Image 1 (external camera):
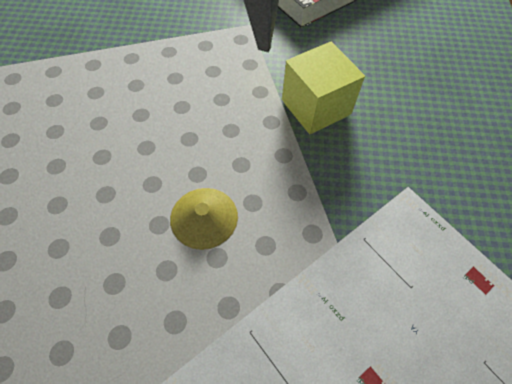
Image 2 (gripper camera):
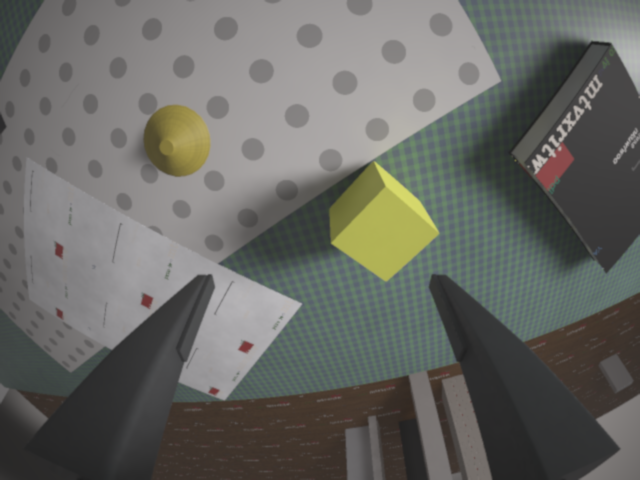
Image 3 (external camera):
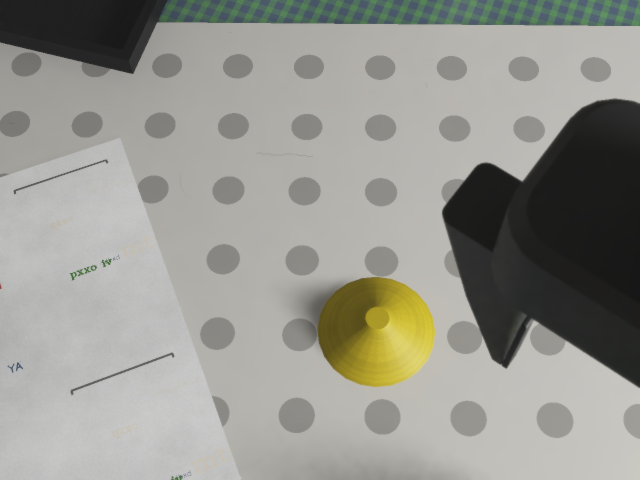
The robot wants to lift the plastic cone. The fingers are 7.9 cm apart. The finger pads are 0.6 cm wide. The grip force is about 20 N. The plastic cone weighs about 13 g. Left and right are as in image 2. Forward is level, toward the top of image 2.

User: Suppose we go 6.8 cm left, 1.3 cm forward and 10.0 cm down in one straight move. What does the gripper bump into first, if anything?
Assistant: Nothing
